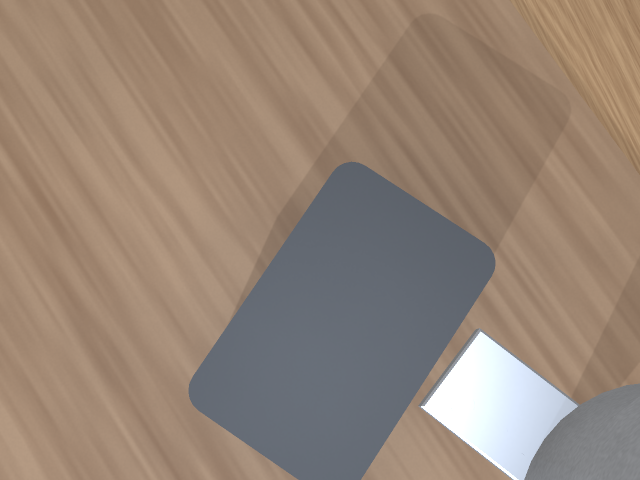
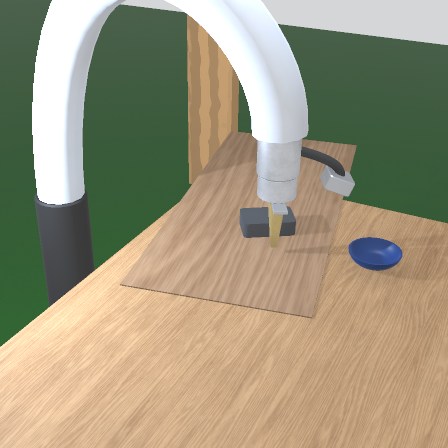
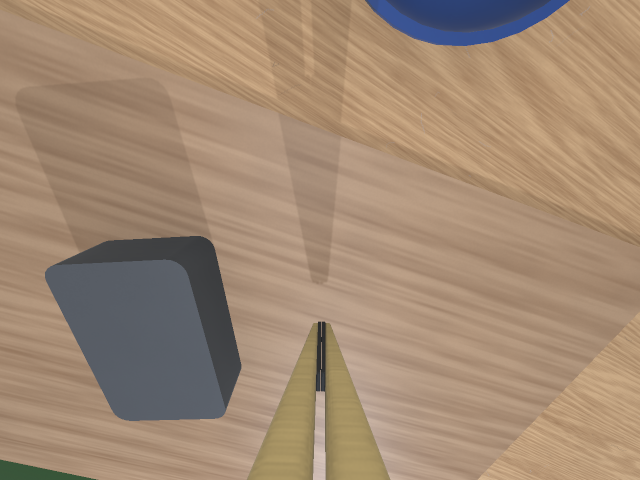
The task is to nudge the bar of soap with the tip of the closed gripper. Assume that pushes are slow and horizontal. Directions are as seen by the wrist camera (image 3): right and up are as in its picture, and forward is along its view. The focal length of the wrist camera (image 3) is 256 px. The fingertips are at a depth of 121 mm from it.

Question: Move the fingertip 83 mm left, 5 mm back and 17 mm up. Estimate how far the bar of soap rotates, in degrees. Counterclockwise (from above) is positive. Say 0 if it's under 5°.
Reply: 35
